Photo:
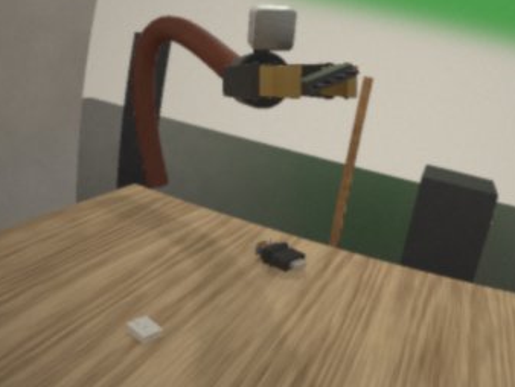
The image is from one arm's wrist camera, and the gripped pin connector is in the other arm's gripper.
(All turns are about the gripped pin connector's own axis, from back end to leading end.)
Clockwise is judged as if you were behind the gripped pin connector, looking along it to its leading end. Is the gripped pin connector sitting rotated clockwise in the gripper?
Yes
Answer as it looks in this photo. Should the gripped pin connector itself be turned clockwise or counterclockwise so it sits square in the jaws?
Clockwise
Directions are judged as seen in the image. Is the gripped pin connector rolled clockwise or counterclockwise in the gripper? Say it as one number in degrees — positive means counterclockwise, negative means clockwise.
21.1
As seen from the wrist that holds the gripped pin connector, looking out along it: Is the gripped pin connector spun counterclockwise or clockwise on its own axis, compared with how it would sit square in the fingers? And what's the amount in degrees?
Clockwise, 21.1°
